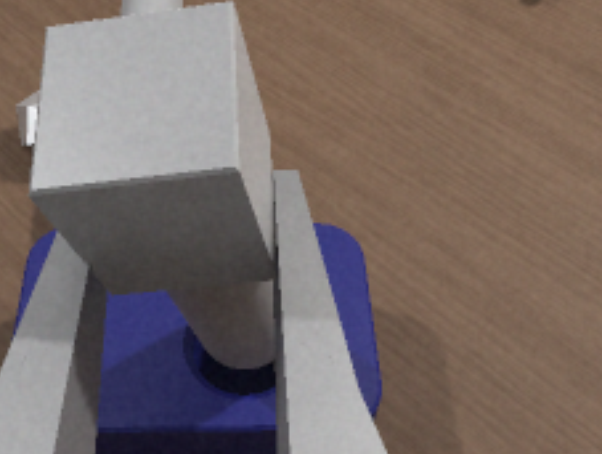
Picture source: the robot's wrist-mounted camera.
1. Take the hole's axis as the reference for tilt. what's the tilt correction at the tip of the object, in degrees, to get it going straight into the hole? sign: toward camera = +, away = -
+11°
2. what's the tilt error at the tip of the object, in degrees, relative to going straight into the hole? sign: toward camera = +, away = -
-11°
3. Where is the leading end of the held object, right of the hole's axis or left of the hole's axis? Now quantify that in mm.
0.8 mm right
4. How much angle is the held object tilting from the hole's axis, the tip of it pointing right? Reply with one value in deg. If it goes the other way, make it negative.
10
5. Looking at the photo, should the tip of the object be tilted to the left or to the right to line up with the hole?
To the left.
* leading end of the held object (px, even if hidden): (248, 322)
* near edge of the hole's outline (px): (243, 390)
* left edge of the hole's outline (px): (192, 340)
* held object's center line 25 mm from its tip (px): (225, 276)
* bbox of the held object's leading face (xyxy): [209, 284, 288, 362]
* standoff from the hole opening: 8.2 mm
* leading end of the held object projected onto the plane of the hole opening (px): (247, 342)
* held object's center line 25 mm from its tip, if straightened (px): (250, 252)
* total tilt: 15°
